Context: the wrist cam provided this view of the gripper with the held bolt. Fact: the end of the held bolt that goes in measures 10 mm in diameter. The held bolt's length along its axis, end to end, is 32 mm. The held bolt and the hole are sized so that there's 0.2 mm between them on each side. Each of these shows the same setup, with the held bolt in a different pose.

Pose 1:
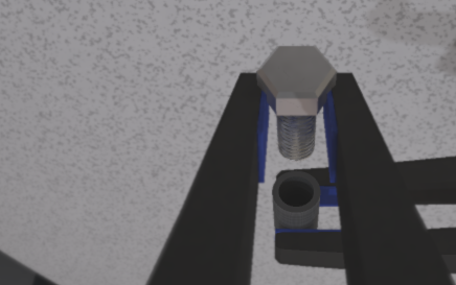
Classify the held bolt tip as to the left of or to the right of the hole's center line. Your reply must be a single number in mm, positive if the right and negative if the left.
-0.1

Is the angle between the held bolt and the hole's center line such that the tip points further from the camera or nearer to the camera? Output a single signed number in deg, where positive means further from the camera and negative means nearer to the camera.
0

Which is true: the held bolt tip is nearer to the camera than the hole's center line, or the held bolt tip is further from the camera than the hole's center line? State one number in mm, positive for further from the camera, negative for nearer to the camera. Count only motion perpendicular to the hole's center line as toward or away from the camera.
2.0

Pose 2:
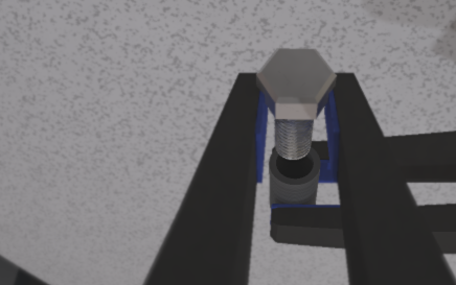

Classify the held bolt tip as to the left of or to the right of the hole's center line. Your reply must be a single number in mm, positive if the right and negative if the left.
-0.8

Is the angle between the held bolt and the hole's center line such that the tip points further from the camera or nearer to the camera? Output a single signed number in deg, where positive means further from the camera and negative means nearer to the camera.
4

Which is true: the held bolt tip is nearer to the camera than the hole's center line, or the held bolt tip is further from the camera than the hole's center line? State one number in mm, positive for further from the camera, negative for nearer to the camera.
1.4

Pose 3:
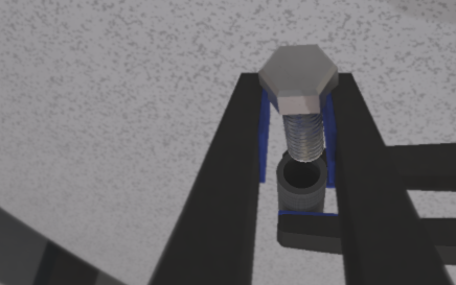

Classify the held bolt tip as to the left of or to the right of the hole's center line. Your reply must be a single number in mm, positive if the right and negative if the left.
0.9

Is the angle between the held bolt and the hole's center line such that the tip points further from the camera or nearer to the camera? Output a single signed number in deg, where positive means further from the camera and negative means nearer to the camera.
-4

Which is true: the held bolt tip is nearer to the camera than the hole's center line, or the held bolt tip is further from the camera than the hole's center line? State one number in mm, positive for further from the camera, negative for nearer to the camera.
2.0

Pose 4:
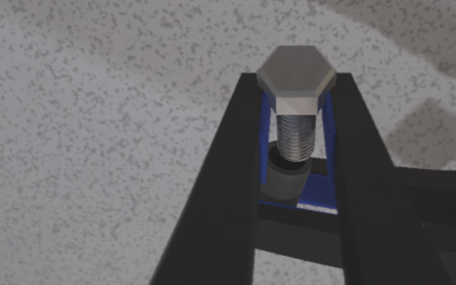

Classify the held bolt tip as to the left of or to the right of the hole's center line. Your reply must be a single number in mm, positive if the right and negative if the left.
1.5

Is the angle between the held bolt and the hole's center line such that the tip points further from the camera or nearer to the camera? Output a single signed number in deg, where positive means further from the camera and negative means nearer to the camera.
19

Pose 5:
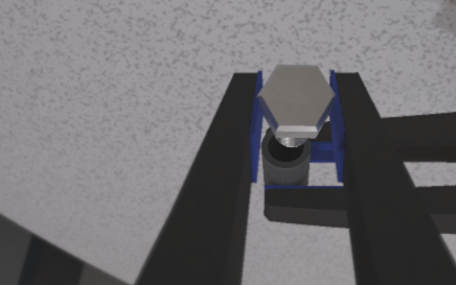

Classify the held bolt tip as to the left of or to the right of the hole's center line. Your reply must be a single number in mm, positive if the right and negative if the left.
1.5

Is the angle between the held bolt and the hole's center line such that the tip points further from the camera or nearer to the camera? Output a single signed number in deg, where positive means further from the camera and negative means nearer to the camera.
17

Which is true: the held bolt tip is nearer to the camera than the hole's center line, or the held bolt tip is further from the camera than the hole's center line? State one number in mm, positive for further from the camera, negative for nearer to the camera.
0.4

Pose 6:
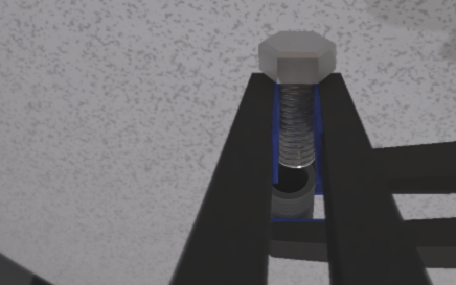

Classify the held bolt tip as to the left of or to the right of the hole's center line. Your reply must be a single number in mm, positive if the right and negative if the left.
1.8

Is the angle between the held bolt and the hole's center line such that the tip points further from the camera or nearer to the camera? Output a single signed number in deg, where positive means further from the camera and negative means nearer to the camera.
-25

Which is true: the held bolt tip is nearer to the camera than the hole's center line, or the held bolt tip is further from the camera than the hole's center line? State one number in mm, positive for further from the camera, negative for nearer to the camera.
-0.1
